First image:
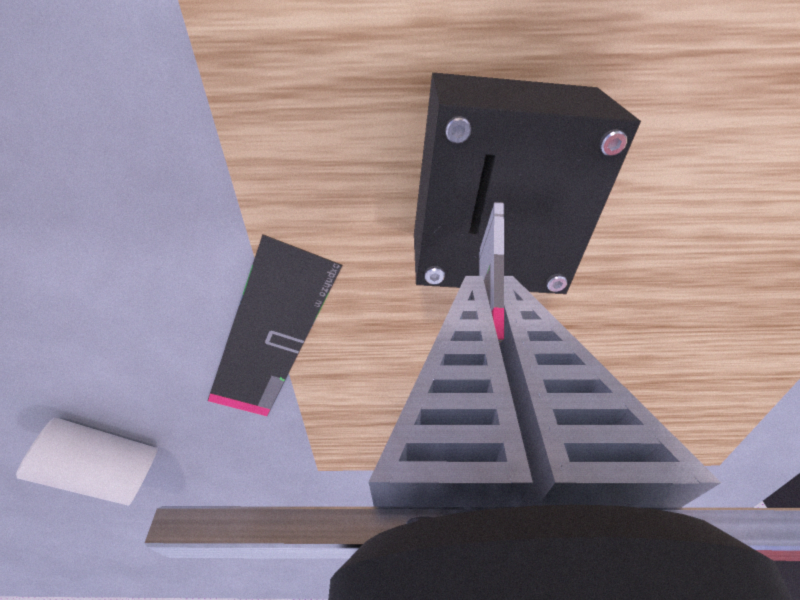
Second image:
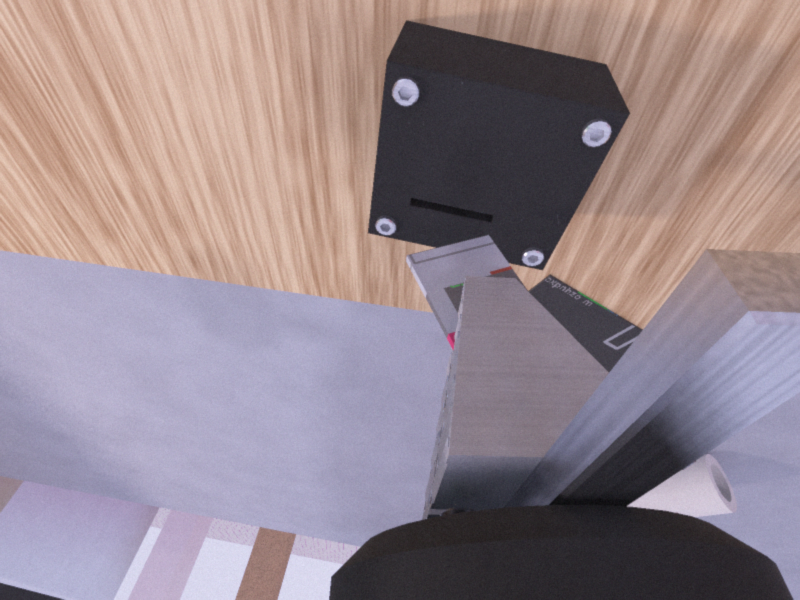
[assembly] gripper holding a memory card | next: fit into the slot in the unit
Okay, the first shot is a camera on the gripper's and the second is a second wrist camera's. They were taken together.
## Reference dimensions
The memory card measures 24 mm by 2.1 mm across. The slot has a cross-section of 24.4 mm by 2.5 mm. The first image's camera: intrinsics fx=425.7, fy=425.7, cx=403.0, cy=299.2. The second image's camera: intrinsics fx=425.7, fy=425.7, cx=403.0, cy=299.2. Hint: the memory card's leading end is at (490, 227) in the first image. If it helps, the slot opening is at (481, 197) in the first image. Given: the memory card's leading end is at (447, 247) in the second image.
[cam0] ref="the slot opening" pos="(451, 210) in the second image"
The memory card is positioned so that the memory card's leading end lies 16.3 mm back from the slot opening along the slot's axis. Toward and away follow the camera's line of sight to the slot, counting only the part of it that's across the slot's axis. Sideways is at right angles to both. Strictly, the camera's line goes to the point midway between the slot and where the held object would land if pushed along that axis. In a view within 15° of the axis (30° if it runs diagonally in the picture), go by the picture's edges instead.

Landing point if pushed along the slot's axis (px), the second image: (452, 210)
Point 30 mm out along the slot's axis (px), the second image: (443, 283)
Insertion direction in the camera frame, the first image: [-0.01, -0.65, 0.76]

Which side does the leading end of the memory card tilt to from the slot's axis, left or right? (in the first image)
Right
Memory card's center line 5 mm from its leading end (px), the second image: (456, 260)
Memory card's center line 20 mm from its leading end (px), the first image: (489, 302)
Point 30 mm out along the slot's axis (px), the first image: (500, 258)
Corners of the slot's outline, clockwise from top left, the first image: (485, 154), (495, 155), (477, 234), (469, 234)

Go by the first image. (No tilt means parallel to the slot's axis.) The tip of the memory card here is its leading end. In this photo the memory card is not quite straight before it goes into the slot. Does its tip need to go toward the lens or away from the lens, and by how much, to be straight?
Away from the lens, 27°

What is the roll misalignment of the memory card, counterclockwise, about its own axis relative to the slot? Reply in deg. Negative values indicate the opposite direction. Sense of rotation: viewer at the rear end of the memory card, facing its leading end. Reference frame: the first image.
+5

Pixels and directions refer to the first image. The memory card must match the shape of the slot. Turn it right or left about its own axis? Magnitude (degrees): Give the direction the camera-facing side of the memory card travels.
Right, 5 degrees
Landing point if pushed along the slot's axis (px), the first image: (481, 197)

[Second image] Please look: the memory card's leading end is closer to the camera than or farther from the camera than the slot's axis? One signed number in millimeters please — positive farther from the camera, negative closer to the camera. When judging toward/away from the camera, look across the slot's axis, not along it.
0
